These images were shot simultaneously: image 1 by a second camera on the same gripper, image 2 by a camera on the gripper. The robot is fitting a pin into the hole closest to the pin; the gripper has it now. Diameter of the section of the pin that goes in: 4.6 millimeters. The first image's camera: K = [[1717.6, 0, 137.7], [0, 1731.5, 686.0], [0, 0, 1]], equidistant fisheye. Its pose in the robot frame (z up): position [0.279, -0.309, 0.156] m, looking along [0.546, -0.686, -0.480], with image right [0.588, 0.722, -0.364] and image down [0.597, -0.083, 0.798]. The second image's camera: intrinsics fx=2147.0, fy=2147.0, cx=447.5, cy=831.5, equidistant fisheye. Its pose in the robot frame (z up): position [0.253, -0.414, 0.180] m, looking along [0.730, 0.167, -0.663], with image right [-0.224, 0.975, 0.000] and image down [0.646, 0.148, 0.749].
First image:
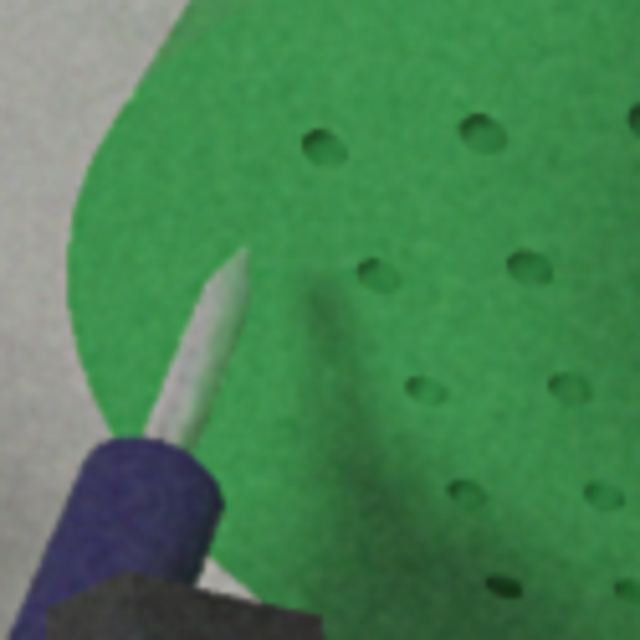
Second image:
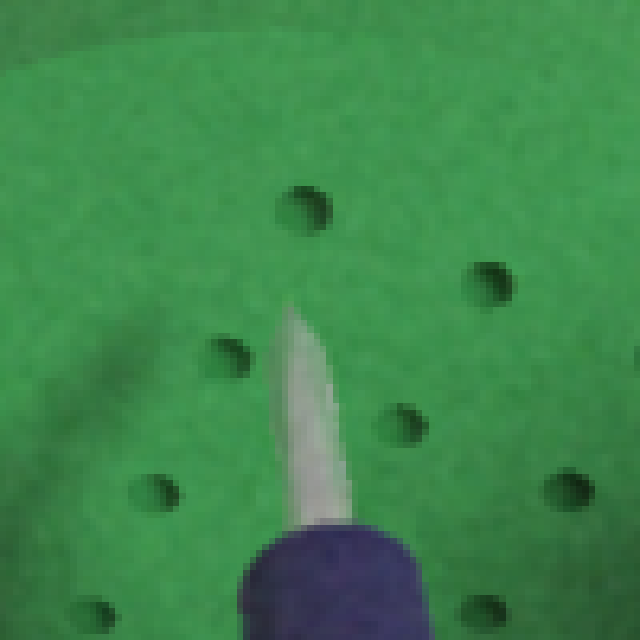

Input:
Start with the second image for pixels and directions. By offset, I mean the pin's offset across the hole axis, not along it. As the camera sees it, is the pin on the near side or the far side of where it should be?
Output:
the near side
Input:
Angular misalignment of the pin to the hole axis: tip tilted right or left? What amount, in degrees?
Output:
left, 8 degrees
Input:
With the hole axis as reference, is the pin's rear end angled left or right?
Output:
right
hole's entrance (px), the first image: (324, 149)
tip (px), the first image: (245, 250)
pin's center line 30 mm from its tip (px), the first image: (159, 471)
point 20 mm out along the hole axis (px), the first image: (261, 280)
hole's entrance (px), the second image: (303, 211)
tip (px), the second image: (288, 308)
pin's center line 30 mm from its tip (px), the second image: (326, 568)
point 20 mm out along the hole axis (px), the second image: (290, 349)
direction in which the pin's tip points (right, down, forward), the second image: [-0.14, -0.75, 0.65]
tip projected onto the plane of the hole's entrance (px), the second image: (300, 184)
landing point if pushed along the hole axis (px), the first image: (305, 132)
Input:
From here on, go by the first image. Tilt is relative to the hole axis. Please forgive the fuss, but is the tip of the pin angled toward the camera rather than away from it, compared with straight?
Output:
No
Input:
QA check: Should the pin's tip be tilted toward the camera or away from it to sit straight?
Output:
The tip should be tilted 7° toward the camera.
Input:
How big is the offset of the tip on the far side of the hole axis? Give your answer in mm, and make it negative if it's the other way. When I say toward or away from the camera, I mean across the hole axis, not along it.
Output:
-0.9
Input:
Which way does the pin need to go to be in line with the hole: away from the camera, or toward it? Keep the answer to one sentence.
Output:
It needs to go away from the camera.
